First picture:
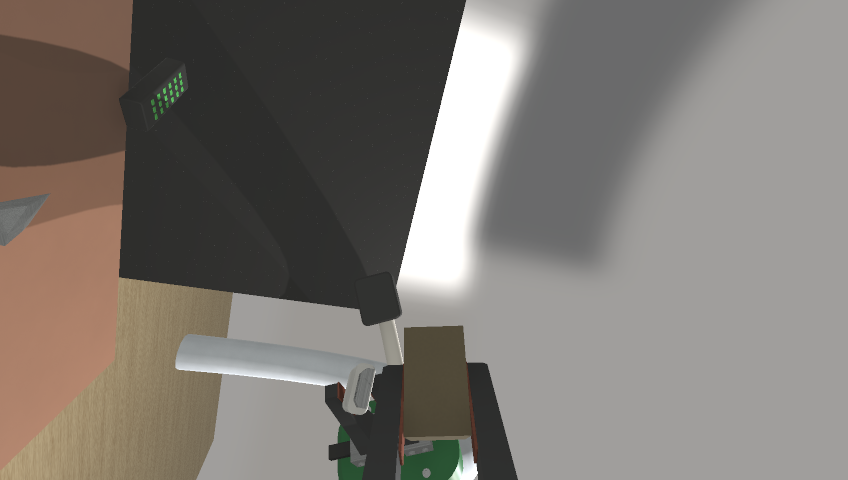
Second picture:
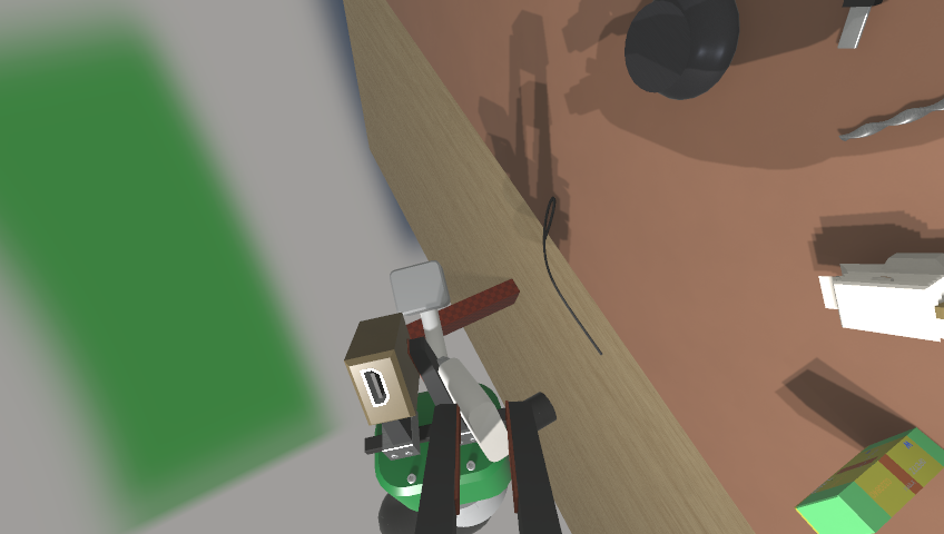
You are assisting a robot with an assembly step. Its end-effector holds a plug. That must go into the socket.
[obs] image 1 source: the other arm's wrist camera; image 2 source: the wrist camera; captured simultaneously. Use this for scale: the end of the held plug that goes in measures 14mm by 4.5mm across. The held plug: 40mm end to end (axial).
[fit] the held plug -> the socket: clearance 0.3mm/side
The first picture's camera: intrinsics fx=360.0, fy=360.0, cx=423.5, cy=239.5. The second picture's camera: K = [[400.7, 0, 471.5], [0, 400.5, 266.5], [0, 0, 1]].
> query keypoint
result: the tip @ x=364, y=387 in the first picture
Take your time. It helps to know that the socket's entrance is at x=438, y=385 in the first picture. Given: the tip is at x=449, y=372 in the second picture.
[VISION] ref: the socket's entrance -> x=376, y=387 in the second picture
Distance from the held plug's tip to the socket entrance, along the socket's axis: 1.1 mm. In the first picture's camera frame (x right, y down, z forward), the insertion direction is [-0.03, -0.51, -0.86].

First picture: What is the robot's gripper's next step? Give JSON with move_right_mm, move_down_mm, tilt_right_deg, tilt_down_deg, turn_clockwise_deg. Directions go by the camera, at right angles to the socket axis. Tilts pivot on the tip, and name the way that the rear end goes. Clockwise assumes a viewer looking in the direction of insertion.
{"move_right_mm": 27.4, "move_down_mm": -0.3, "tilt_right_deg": 18, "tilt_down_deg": 7, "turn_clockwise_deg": 10}
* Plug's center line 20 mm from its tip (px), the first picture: x=358, y=388
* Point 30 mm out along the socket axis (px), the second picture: x=360, y=451
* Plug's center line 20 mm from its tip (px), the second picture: x=467, y=397
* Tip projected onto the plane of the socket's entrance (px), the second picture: x=449, y=370
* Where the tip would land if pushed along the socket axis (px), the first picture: x=364, y=386

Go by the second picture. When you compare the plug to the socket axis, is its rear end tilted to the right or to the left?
Right

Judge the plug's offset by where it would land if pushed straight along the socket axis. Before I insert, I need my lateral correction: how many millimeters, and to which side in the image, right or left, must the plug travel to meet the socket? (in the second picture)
25.6 mm, left

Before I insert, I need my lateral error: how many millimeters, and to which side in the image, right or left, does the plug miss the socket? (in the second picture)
25.6 mm, right
